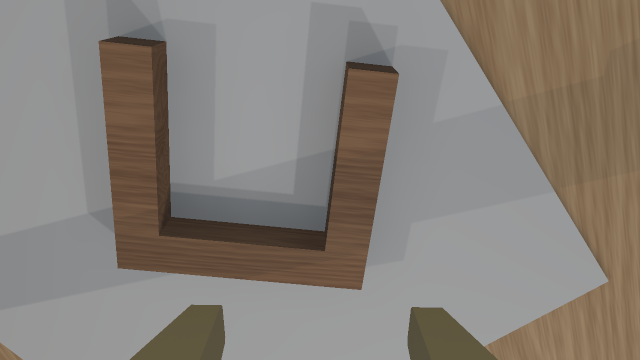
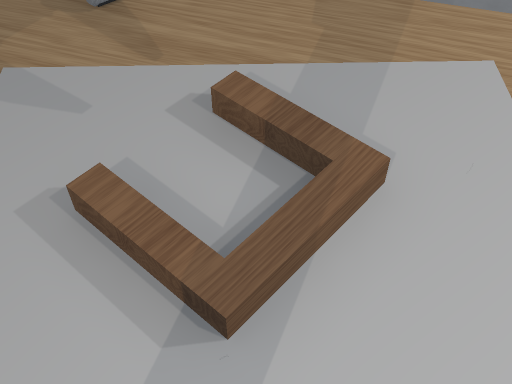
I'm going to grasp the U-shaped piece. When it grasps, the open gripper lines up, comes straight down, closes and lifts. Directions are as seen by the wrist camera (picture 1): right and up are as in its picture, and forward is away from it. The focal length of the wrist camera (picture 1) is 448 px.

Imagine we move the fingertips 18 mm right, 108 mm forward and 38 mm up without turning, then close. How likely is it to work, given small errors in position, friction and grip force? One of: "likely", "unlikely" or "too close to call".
likely

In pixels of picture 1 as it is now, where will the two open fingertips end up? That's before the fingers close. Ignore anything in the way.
(302, 181) and (401, 182)

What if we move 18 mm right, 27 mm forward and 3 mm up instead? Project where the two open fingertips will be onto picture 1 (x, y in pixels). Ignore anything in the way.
(294, 288) and (445, 289)
